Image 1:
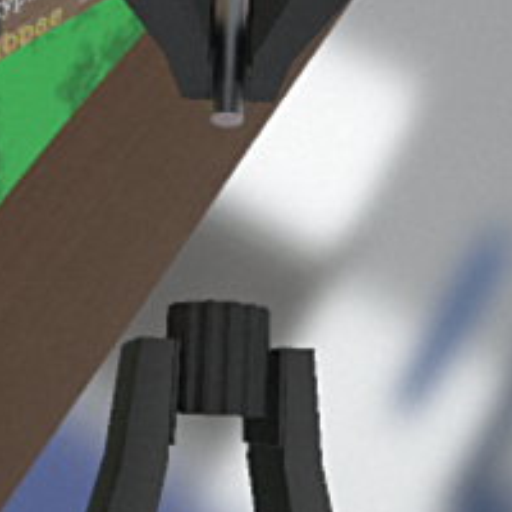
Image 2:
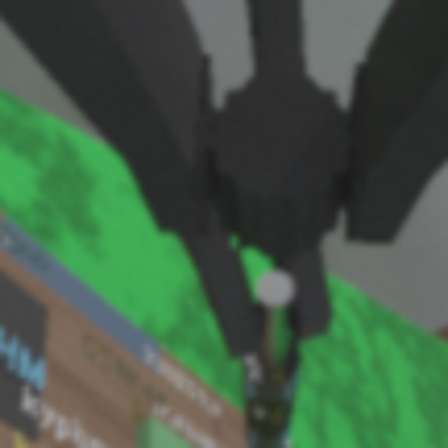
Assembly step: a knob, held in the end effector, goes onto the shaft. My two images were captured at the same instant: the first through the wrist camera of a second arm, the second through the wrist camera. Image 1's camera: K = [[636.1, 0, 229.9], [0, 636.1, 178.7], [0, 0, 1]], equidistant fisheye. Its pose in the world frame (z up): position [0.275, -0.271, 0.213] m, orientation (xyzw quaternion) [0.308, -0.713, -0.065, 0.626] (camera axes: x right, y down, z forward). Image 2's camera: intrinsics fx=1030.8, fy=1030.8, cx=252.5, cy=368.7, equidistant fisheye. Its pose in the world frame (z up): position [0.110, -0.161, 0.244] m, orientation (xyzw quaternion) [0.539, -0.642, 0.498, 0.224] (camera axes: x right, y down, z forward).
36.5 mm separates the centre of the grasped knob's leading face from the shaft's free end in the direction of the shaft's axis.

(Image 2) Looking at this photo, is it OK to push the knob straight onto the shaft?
Yes. It's lined up and straight, so guide it straight on.
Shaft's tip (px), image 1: [226, 119]
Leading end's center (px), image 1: [218, 309]
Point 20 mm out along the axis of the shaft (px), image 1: [222, 219]
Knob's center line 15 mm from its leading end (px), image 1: [215, 394]
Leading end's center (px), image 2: [278, 198]
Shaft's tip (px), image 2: [274, 288]
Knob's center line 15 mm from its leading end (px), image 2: [281, 148]
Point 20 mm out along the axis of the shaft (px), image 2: [276, 243]
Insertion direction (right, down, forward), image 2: [0.00, 0.26, 0.97]
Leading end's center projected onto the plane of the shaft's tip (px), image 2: [274, 288]
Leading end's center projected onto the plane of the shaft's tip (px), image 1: [226, 119]

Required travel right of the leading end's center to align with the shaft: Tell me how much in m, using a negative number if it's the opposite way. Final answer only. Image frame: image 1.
0.0000
